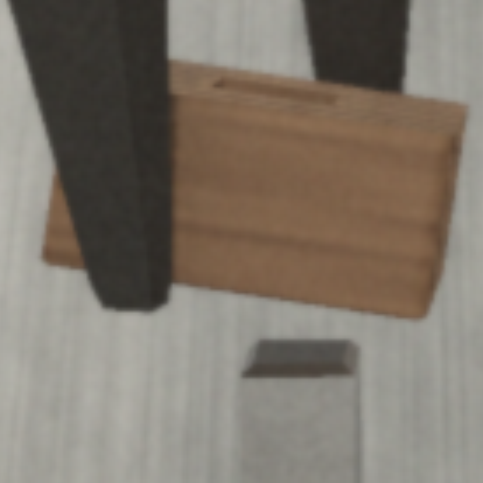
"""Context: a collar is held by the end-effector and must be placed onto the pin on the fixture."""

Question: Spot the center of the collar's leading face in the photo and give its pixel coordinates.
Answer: (249, 269)

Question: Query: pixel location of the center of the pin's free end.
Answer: (300, 351)

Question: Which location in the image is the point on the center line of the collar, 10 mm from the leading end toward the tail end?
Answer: (271, 125)

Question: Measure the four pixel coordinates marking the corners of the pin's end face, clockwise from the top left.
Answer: (259, 340), (348, 339), (343, 362), (252, 363)

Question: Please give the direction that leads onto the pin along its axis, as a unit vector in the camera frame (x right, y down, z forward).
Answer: [0.00, 0.99, 0.13]

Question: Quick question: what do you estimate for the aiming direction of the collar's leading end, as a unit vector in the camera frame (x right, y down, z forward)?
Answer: [-0.15, 0.99, 0.01]

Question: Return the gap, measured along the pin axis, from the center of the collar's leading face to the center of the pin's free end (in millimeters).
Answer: 5.8 mm

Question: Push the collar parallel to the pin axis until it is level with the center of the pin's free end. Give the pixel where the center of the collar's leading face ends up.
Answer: (251, 352)

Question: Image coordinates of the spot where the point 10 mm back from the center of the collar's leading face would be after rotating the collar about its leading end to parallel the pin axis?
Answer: (247, 126)

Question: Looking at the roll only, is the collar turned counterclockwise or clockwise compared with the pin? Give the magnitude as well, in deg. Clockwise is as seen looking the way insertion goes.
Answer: Clockwise, 1°

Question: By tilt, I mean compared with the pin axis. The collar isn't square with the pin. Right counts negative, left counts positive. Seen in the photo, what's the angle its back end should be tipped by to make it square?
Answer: 10°

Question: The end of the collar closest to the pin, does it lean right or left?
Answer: It leans left.

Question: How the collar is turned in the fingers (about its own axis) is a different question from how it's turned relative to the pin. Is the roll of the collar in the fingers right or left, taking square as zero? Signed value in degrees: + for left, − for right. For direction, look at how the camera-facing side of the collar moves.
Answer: -23

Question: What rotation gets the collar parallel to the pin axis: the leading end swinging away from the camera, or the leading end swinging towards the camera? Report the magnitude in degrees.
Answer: Away, 6°

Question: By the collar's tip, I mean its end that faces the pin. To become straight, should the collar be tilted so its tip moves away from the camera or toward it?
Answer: It should be tilted so its tip moves away from the camera.

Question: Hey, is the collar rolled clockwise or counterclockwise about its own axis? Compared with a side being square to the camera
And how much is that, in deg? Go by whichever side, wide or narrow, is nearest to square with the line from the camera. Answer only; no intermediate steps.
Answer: Clockwise, 4°
